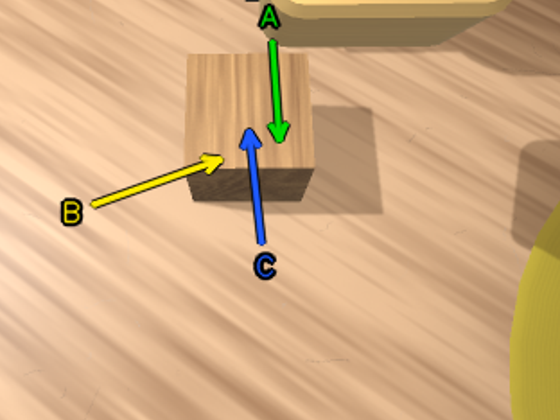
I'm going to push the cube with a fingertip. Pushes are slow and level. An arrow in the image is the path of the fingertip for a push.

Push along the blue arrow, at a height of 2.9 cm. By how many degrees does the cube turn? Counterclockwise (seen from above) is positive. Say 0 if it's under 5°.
0
